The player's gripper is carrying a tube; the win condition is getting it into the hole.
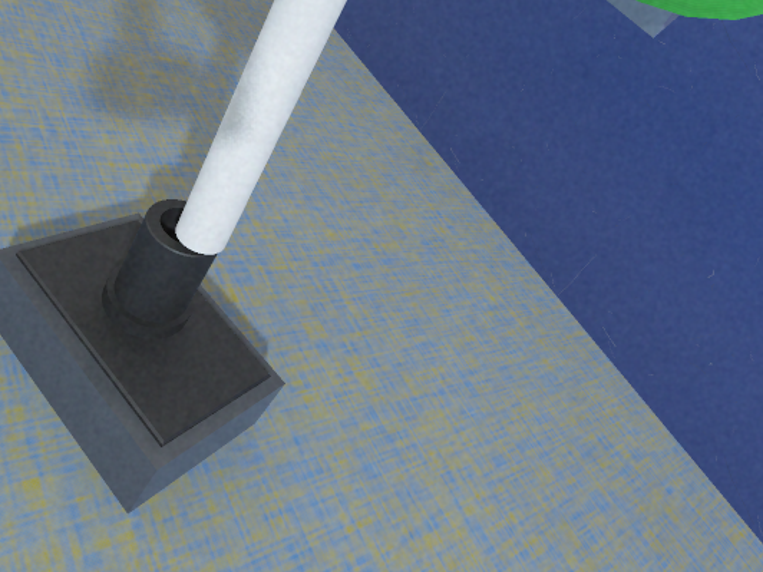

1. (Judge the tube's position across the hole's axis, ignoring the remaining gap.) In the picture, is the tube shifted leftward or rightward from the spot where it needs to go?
It's shifted rightward.
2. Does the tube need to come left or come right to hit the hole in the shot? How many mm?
Left, 4.7 mm
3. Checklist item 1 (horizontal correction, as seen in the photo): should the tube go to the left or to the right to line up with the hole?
Left
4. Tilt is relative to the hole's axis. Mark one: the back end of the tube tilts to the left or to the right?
left
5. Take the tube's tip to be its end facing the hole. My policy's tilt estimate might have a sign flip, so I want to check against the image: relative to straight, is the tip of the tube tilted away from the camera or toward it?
The tip is tilted toward the camera.
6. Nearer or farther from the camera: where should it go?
farther
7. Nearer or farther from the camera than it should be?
nearer
